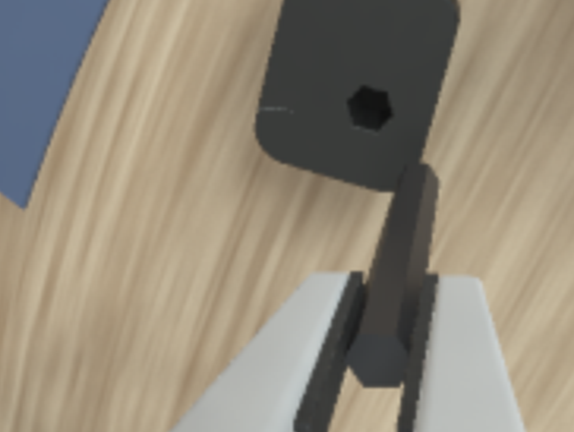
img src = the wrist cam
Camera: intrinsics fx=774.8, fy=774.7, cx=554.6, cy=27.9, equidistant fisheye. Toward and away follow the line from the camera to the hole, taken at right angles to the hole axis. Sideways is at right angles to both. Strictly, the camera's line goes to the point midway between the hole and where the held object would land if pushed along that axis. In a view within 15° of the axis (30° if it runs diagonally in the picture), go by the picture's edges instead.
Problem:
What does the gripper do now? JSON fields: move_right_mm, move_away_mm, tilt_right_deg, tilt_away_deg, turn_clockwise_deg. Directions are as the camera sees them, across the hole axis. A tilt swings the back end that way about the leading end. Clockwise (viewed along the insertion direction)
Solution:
{"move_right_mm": -14.6, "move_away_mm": -8.2, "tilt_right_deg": 0, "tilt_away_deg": 0, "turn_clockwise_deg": 16}

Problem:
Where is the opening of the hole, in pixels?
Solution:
[369, 109]

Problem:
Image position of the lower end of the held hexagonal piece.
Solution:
[418, 181]

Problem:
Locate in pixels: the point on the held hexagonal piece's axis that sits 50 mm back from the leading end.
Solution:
[393, 294]

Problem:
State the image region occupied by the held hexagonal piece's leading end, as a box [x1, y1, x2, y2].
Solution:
[397, 163, 439, 198]

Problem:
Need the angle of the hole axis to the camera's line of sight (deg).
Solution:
15.9 degrees

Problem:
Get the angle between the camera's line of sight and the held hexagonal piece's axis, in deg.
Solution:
19.4 degrees

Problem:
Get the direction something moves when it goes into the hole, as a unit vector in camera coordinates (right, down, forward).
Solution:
[-0.10, -0.13, 0.99]

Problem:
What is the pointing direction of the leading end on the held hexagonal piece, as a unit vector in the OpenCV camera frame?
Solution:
[-0.10, -0.13, 0.99]

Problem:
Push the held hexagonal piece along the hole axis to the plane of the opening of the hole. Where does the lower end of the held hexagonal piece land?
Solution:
[420, 170]
